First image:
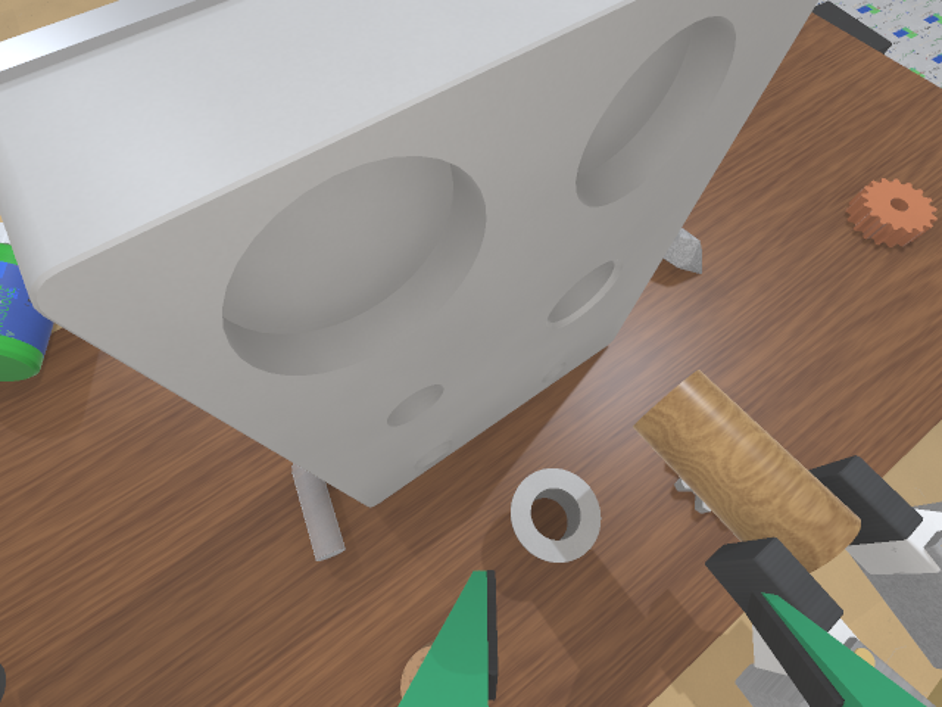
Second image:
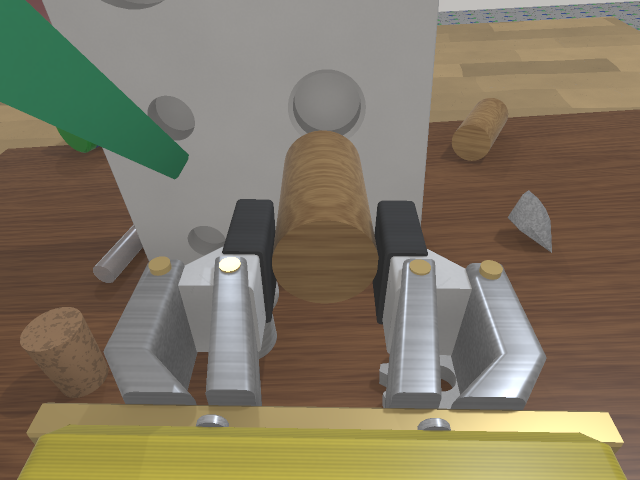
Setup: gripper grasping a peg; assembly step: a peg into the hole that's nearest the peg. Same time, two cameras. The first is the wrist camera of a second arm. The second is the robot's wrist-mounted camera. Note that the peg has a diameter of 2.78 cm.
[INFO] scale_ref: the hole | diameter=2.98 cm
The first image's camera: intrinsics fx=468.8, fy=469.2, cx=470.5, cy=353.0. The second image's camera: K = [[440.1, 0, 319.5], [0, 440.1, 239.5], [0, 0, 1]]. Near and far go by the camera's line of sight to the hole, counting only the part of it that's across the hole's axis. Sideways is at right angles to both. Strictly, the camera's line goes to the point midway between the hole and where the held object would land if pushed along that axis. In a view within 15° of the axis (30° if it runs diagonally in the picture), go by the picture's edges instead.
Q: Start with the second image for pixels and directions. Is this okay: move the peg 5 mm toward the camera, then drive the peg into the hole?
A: Yes. It's already straight, so go ahead.
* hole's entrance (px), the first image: [584, 296]
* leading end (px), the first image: [665, 398]
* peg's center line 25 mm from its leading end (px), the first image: [726, 460]
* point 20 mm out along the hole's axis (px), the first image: [623, 338]
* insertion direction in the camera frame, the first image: [-0.57, -0.74, 0.35]
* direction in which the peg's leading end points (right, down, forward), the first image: [-0.60, -0.71, 0.36]
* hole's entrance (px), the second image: [326, 109]
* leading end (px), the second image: [322, 166]
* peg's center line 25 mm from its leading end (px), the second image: [323, 202]
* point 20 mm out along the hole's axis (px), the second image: [326, 128]
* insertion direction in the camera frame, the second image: [0.03, -0.61, 0.79]
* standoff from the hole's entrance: 43 mm
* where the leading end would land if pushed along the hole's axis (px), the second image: [324, 119]
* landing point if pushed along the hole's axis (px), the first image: [578, 305]
